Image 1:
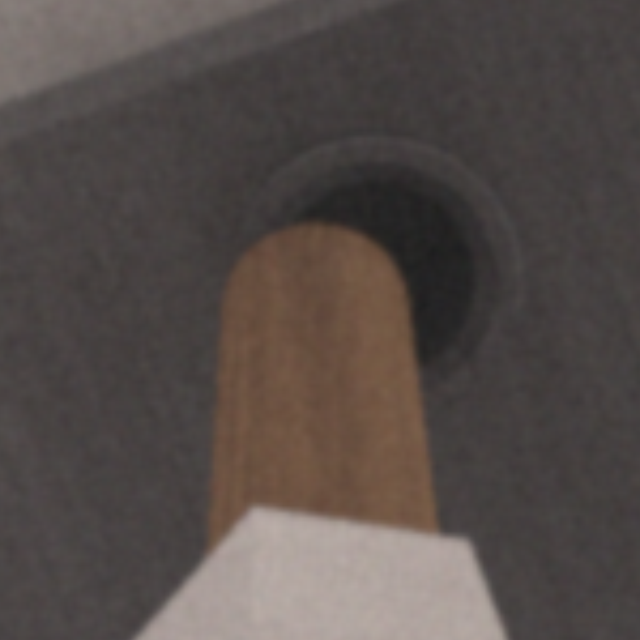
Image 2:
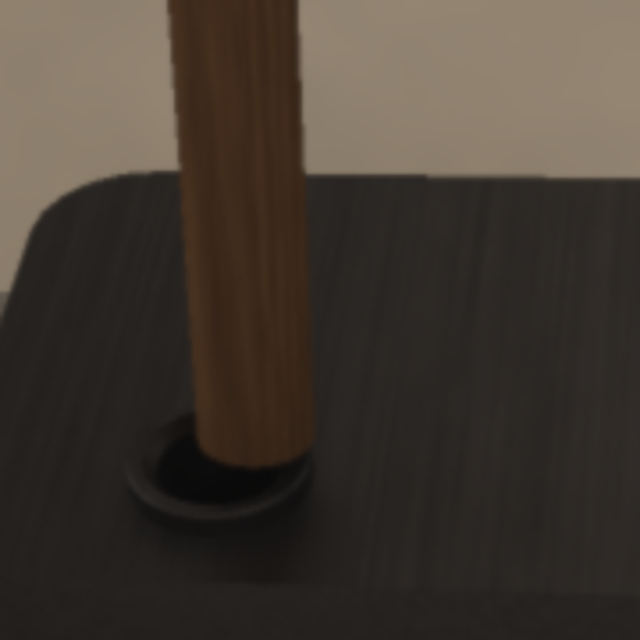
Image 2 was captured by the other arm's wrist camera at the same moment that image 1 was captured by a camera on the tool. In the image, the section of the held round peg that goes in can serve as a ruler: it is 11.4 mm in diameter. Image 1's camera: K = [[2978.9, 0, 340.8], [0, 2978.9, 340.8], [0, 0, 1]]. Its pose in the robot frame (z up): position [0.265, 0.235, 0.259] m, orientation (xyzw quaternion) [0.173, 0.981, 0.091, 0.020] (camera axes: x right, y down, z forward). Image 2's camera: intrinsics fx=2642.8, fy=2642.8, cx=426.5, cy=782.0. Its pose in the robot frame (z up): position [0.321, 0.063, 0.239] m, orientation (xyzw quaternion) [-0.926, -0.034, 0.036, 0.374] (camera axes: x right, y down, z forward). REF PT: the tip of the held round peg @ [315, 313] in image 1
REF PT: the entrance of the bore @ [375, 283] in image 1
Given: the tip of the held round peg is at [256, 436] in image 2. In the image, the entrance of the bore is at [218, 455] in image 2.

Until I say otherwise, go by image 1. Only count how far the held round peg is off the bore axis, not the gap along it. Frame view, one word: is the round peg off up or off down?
down
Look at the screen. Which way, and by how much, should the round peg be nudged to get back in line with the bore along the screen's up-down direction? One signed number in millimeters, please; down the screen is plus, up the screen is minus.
-1.5 mm
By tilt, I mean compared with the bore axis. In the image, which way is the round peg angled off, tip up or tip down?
Tip up
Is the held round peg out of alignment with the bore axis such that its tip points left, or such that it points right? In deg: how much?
left, 1 degree
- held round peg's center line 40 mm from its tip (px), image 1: [324, 564]
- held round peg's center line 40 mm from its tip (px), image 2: [235, 43]
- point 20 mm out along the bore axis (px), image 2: [197, 286]
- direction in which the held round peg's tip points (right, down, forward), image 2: [0.01, 0.78, 0.62]
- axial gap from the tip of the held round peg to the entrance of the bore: 2.4 mm
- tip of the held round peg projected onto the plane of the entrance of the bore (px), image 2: [258, 455]
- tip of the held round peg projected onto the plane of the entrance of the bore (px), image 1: [315, 306]
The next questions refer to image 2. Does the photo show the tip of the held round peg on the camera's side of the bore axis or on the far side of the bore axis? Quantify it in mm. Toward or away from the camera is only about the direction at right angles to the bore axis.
camera's side, 0.7 mm
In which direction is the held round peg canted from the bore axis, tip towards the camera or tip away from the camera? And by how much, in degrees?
towards, 7 degrees
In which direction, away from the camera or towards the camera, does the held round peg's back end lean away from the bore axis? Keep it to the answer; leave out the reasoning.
away
